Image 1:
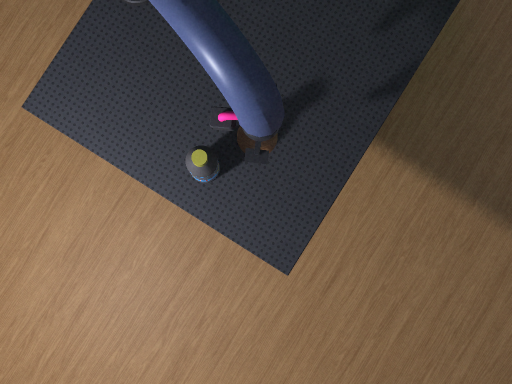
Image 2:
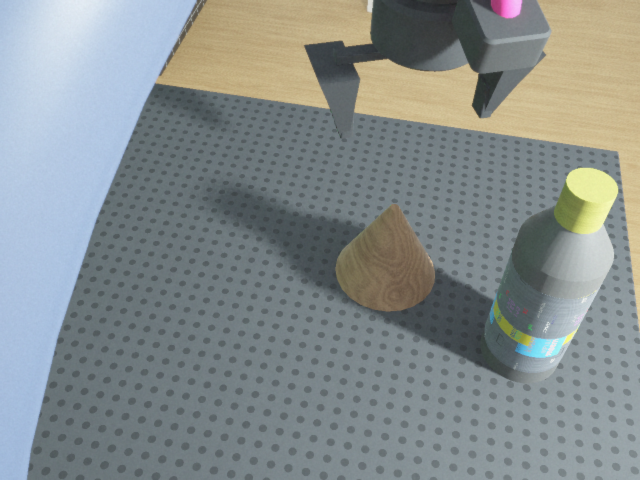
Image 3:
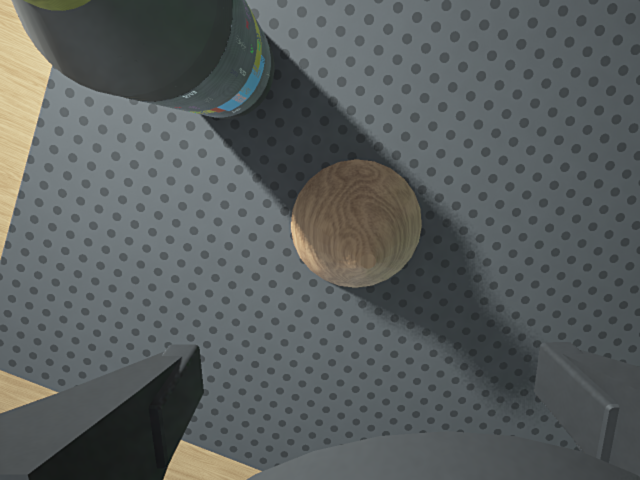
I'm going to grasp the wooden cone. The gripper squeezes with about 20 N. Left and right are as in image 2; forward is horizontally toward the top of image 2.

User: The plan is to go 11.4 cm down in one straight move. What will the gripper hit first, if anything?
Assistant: Nothing
